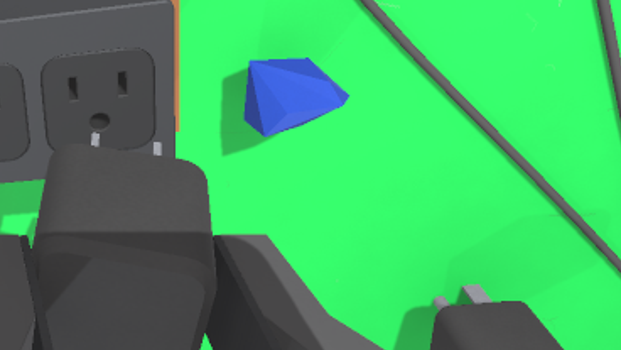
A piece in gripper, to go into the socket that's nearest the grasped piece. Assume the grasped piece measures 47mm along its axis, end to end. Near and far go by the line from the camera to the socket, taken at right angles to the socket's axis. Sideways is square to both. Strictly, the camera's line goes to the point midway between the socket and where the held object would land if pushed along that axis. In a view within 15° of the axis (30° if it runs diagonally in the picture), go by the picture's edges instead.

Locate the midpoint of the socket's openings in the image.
x=98, y=103
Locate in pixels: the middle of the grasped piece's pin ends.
x=121, y=168
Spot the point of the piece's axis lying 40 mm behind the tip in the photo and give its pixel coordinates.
x=113, y=298
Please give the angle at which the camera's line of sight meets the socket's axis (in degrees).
32 degrees
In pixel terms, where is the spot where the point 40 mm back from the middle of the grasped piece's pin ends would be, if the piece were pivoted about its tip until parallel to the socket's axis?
x=159, y=302
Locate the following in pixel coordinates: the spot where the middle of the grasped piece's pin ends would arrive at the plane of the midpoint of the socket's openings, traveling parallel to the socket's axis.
x=96, y=80
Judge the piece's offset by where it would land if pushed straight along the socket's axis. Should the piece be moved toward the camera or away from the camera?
away from the camera
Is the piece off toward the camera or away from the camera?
toward the camera
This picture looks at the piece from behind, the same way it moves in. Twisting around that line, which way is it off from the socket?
Clockwise.
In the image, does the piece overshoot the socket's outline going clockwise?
Yes.
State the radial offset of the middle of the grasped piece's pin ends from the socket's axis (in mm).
7.1 mm
